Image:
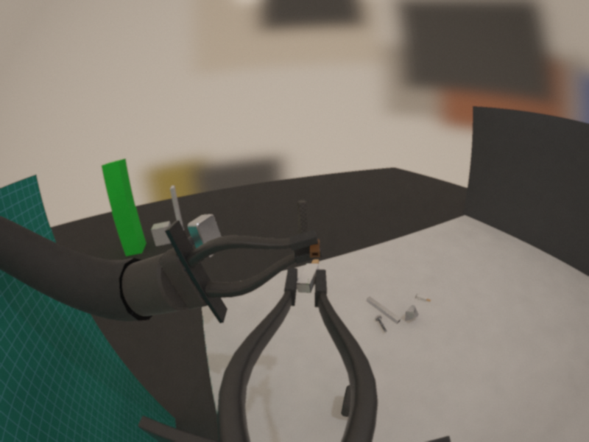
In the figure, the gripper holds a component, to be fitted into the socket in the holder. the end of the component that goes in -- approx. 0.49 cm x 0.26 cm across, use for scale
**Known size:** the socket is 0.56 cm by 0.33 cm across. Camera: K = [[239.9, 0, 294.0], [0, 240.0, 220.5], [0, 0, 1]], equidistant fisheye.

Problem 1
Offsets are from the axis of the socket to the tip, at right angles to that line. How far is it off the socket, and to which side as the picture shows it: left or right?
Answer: 1 mm to the right
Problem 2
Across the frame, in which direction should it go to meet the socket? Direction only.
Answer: left
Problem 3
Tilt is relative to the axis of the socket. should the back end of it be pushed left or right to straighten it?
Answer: right
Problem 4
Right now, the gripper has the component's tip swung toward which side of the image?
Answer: Right
